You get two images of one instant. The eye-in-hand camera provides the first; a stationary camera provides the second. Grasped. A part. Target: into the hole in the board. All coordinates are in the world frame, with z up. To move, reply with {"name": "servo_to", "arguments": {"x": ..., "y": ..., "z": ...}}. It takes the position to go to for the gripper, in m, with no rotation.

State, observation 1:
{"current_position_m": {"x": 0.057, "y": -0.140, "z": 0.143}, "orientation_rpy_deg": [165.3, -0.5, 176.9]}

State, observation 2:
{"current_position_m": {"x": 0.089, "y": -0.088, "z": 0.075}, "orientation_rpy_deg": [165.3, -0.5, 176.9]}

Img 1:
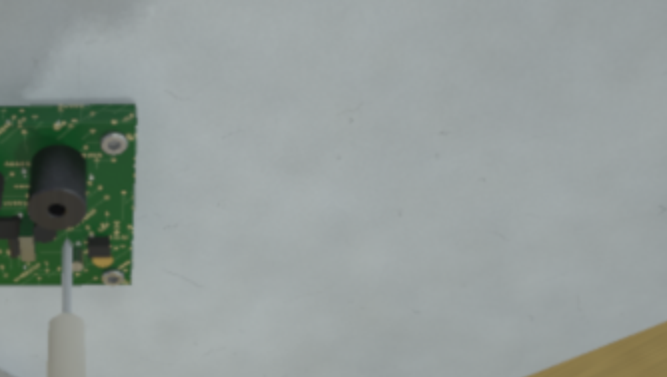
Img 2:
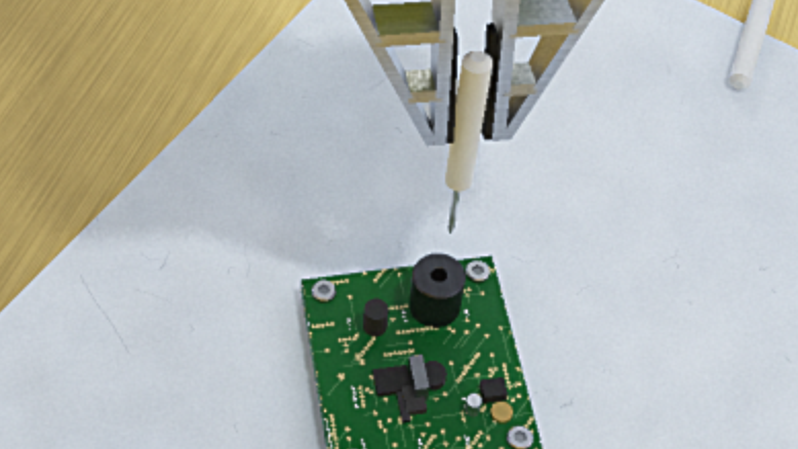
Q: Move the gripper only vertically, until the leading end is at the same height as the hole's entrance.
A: {"name": "servo_to", "arguments": {"x": 0.089, "y": -0.088, "z": 0.063}}
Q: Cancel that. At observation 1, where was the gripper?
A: {"x": 0.057, "y": -0.140, "z": 0.143}
